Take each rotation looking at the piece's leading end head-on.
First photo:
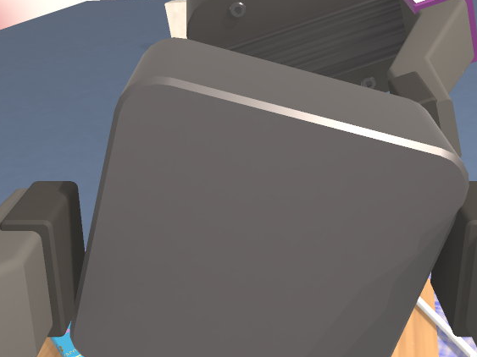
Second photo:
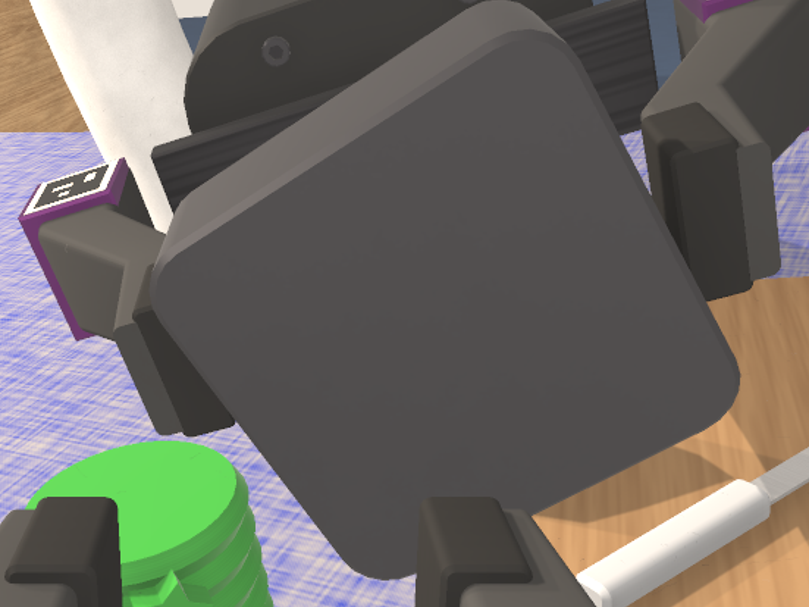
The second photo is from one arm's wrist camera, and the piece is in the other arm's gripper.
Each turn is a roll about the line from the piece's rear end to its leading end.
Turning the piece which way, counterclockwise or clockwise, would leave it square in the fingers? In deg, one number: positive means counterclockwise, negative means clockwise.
-16
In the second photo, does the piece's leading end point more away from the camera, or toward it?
Toward
